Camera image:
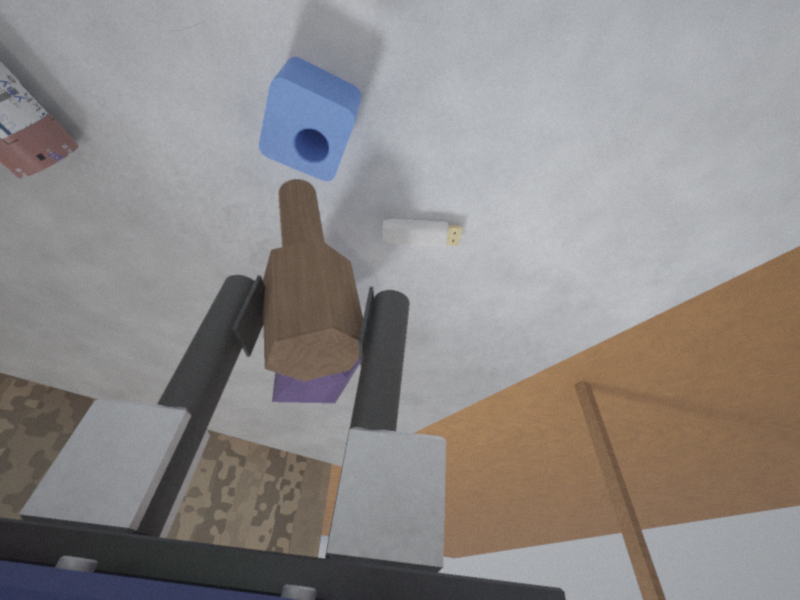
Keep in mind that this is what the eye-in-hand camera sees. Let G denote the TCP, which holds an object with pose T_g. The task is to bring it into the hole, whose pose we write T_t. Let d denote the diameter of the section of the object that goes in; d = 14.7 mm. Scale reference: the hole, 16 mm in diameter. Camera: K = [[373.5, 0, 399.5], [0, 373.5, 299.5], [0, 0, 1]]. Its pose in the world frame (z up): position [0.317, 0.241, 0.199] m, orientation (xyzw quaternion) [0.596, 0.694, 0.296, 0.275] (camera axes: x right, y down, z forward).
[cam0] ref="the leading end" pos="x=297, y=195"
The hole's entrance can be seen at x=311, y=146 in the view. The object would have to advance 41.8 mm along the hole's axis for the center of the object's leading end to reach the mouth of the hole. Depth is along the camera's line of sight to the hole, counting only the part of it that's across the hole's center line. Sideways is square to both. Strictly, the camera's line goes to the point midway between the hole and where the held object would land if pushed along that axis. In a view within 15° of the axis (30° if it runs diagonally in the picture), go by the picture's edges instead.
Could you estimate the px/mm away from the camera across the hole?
1.9
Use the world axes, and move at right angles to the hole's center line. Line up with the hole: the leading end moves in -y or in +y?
-y
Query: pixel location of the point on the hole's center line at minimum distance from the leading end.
x=291, y=195
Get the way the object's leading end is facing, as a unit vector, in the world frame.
[-0.05, -0.27, -0.96]
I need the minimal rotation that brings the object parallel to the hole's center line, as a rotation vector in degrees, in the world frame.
[16, -3, 0]
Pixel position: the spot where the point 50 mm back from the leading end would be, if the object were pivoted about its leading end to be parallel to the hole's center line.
x=262, y=285
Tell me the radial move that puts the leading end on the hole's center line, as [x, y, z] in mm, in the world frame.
[0.3, -2.3, 0.0]
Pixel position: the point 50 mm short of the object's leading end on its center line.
x=309, y=292
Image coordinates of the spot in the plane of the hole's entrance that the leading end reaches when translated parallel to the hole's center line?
x=316, y=146
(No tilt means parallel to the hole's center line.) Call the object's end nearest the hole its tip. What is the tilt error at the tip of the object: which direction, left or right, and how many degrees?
Left, 15.9°
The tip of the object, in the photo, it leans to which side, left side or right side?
left
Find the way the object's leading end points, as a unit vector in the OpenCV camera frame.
[-0.23, -0.78, 0.59]
